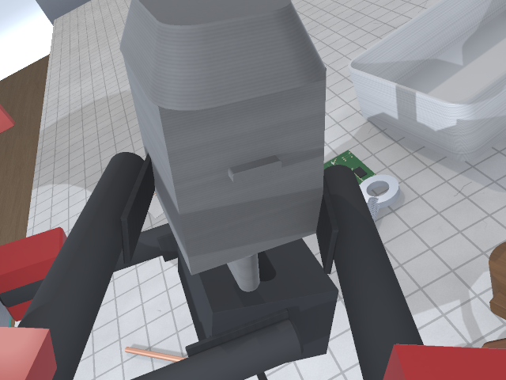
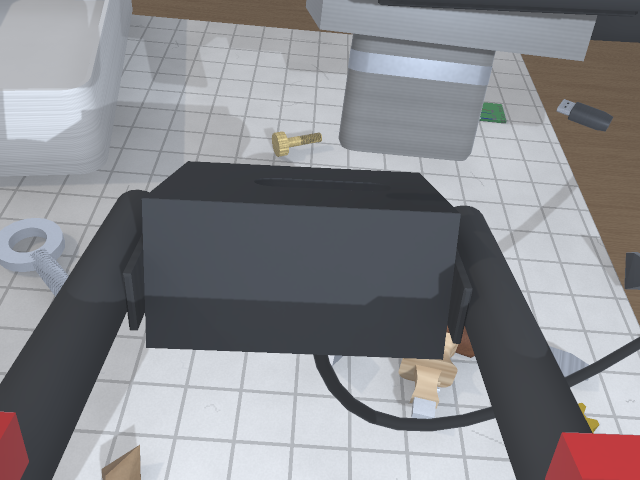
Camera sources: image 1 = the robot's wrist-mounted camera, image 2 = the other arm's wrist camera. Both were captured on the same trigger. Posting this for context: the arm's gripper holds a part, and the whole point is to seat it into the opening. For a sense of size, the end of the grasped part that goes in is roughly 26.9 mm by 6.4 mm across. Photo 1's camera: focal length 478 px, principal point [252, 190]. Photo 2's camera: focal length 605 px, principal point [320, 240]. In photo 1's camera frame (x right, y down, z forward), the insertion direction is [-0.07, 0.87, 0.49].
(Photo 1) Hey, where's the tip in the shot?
[237, 263]

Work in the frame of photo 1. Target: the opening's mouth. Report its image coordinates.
[253, 254]

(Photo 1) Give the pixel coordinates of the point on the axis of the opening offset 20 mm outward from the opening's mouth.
[256, 207]

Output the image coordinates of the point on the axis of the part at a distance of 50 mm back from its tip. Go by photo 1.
[221, 125]

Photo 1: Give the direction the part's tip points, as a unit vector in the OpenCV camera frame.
[0.06, 0.81, 0.58]

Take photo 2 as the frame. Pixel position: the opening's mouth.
[322, 184]

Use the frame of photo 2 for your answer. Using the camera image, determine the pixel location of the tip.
[404, 151]

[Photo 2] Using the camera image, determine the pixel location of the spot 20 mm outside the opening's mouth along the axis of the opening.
[328, 90]

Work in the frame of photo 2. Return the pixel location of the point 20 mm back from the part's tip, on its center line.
[423, 47]

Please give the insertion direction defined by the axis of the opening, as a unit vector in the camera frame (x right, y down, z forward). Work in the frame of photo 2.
[-0.05, 0.96, 0.28]

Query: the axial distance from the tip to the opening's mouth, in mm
9.6 mm

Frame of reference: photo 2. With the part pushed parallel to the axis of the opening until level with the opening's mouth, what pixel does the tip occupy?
[399, 198]

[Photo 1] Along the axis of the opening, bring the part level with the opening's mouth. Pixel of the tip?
[235, 286]

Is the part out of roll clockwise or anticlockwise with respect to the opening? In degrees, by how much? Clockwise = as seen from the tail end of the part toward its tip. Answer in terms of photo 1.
Anticlockwise, 4°

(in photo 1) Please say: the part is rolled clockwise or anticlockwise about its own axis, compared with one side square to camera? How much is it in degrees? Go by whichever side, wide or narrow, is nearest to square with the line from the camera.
Anticlockwise, 17°

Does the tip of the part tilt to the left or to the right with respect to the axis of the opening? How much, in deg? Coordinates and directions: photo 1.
Right, 7°

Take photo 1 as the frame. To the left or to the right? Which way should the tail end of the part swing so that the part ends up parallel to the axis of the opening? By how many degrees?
Right, 7°

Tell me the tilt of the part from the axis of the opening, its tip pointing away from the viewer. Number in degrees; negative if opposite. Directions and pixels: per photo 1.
7

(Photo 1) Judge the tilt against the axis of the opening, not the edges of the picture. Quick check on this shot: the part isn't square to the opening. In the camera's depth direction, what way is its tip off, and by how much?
Away from the camera, 7°

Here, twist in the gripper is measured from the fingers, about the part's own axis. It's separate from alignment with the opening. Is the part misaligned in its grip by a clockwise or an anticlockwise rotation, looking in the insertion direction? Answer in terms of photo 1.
Anticlockwise

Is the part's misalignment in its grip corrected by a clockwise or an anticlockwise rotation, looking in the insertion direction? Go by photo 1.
Clockwise

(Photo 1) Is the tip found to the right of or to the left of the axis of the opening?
Left

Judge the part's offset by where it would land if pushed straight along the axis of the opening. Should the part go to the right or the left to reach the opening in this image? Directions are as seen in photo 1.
The right

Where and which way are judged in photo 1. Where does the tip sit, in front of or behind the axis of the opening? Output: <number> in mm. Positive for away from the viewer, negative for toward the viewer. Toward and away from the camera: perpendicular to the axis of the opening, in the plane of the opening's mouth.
-18.3

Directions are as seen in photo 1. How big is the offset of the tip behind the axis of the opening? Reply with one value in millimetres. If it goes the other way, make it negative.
-18.3

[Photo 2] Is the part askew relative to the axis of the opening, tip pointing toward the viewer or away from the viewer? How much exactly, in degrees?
Away, 9°

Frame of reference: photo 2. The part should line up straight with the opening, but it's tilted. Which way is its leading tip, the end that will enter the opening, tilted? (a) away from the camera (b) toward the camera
a
